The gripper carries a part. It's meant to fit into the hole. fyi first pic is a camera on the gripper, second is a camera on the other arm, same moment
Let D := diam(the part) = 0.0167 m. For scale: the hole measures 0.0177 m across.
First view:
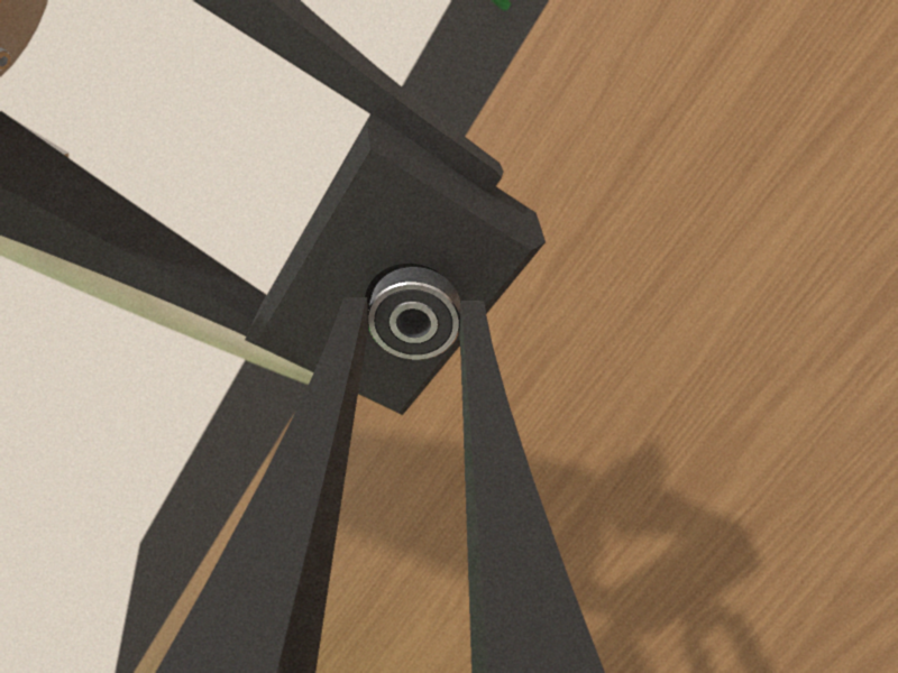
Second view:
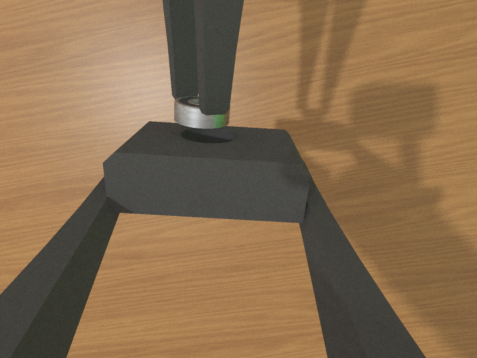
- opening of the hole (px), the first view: [410, 303]
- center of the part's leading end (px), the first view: [416, 306]
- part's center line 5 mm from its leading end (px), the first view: [413, 321]
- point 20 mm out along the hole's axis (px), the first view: [405, 366]
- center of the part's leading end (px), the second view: [201, 120]
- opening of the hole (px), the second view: [209, 134]
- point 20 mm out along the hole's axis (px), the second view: [211, 67]
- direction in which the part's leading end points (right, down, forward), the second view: [-0.09, 0.90, 0.43]
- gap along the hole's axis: 4.4 mm
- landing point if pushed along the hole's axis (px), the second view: [201, 134]
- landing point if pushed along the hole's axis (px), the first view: [416, 294]
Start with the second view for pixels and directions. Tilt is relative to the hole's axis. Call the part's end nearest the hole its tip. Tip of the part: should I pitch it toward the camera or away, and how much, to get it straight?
Toward, 2°
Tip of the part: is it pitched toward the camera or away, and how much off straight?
Away, 2°
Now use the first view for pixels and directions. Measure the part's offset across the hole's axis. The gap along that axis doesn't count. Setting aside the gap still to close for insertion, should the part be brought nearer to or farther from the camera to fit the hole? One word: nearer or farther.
farther
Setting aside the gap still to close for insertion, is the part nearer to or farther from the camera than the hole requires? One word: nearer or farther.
nearer
